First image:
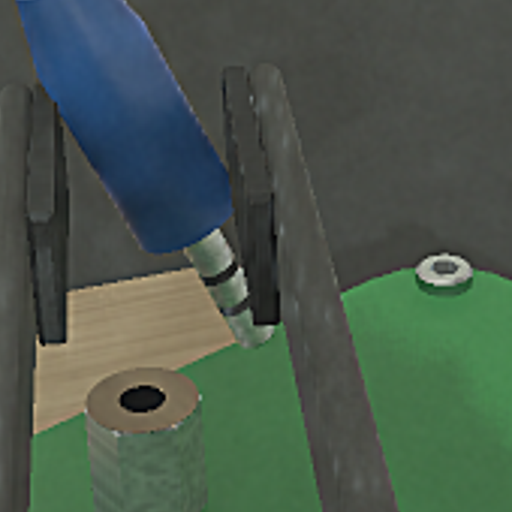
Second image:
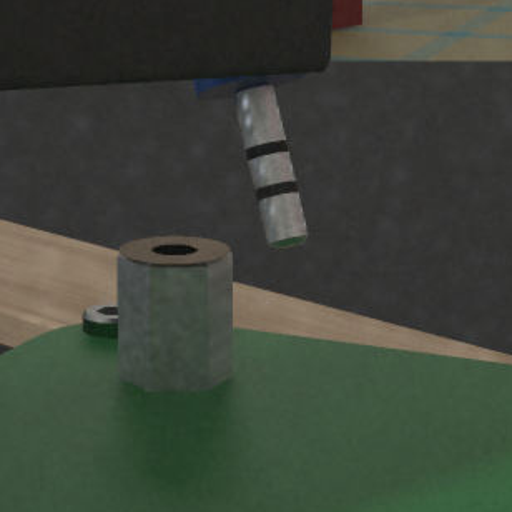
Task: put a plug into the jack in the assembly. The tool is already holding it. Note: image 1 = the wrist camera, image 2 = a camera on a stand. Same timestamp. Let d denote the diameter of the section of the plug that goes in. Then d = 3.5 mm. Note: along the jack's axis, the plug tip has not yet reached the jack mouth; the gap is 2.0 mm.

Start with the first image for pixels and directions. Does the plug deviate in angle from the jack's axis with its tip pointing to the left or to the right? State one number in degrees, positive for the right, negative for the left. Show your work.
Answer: Tip at (259, 338)
30 mm back along its center line: (100, 66)
If it were straight, that would be at (242, 27)
The difference has a component of 143.9 px to the left
At about 12.24 px/mm, that's 143.9 / 12.24 = 11.8 mm
Its back end leans asin(11.8 / 30) = 23° that way, so its tip points to the right
Answer: 23

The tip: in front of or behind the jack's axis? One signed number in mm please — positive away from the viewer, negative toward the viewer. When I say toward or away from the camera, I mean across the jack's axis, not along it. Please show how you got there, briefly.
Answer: The first image: tip at (259, 338), jack at (142, 399)
The second image: tip at (289, 246), jack at (174, 250)
Let g be the gap along the axis, d the offset away from the first image's camera, and s the offset to the right in the first image
s ≈ 10.5 mm
In the first image it looks 4.2 mm out along the axis: 0.83 g + 0.56 d - 0.02 s = 4.2
In the second image it looks 9.6 mm across the axis (right is positive): 0.86 d + 0.51 s = 9.6
Solving: g = 2.0 mm, d = 4.9 mm
Answer: 4.9

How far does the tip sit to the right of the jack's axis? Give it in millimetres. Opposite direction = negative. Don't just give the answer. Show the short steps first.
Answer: Tip at (259, 338), jack at (142, 399)
Gap along the axis ≈ 2.0 mm
Pushed straight in, it lands at (260, 358)
Its miss has a component of 120.4 px to the right
Scale that way ≈ 11.46 px/mm
Offset = 120.4 / 11.46 = 10.5 mm
Answer: 10.5

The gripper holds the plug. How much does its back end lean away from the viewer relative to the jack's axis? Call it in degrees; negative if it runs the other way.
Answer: -1
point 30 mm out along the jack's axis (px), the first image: (115, 84)
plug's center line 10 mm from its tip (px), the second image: (262, 130)
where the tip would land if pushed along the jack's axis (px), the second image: (289, 269)
